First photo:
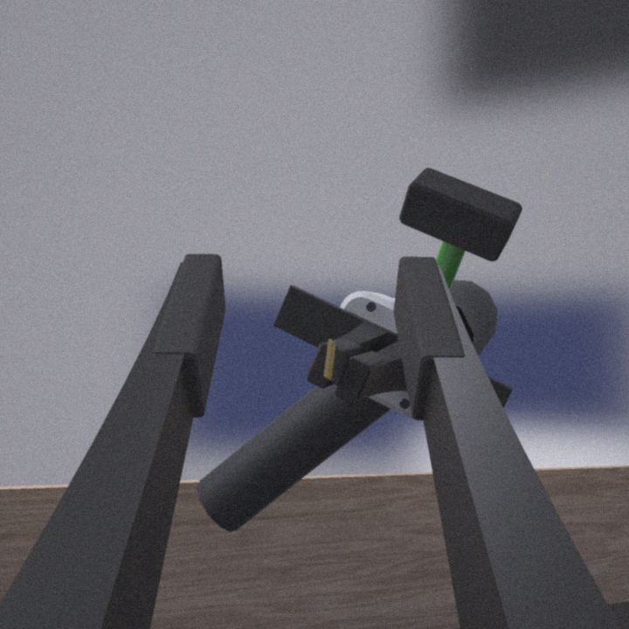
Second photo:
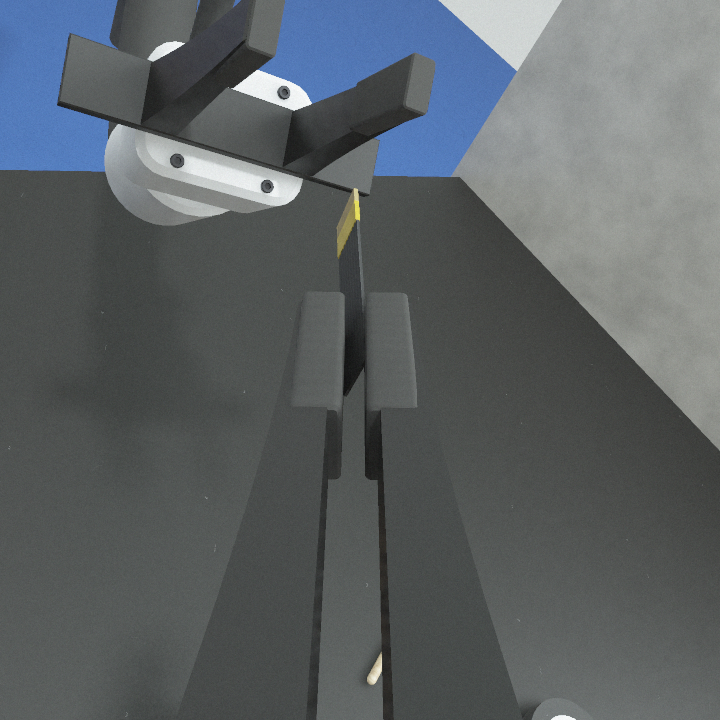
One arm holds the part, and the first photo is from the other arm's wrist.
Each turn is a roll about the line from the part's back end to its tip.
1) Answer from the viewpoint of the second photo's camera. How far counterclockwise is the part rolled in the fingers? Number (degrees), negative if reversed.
-19.7

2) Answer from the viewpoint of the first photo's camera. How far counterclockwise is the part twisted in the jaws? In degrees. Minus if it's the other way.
19.7
